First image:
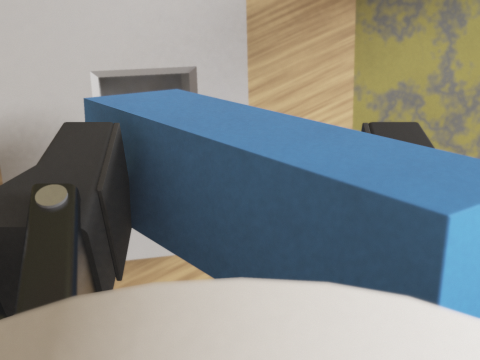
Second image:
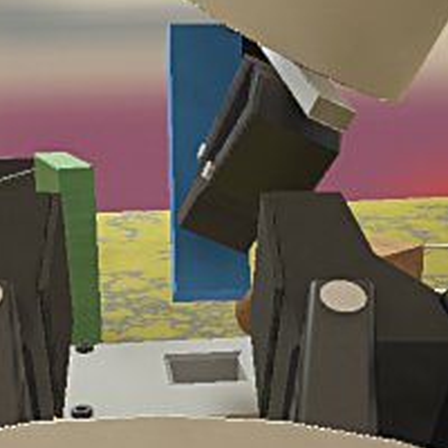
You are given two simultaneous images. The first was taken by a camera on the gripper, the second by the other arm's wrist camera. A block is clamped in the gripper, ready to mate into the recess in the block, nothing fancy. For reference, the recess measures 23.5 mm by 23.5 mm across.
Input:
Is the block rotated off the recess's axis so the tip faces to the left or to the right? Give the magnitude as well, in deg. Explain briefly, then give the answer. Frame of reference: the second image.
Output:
Tip at (210, 295)
50 mm back along its center line: (205, 142)
If it were straight, that would be at (208, 133)
The difference has a component of 2.6 px to the left
At about 3.24 px/mm, that's 2.6 / 3.24 = 0.8 mm
Its tail end leans asin(0.8 / 50) = 1° that way, so its tip points to the right
So: Right, 1°

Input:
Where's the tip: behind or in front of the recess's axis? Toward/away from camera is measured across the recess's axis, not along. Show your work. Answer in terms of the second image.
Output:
Tip at (210, 295), recess at (207, 366)
Gap along the axis ≈ 25.4 mm
Pushed straight in, it lands at (210, 372)
Its miss has a component of 5.2 px toward the viewer
Scale that way ≈ 1.13 px/mm
Offset = 5.2 / 1.13 = 4.6 mm
So: In front

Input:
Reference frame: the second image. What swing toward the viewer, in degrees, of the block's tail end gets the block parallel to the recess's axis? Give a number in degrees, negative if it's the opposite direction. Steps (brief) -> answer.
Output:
If it were straight, the block would be seen about 74° from end-on
It's seen about 100° from end-on
Its tail end leans 100 - 74 = 26° away from the viewer, so its tip points toward the viewer
So: +26

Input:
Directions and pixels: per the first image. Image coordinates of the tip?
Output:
(134, 144)

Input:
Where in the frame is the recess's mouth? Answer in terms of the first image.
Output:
(147, 120)

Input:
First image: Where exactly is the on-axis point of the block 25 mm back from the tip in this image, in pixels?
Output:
(198, 169)

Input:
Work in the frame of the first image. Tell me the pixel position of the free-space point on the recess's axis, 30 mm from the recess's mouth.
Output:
(157, 144)

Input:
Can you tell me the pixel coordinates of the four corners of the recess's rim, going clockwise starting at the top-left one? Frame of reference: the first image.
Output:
(98, 78), (189, 73), (194, 160), (106, 167)

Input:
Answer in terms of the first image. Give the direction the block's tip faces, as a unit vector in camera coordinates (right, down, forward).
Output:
[-0.62, -0.24, 0.75]

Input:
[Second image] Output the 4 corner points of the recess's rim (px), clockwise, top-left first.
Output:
(168, 356), (237, 352), (249, 378), (174, 382)

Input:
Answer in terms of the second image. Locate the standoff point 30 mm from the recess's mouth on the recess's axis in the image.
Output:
(206, 277)

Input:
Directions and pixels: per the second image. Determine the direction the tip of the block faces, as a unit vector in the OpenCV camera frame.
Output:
[0.02, 0.98, -0.19]

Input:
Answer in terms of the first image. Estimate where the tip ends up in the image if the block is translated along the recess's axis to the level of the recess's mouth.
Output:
(129, 123)

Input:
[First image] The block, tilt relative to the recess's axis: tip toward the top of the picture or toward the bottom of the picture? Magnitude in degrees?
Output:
Up, 1°

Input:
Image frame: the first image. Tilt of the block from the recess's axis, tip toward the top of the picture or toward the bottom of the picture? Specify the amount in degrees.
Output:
Up, 1°
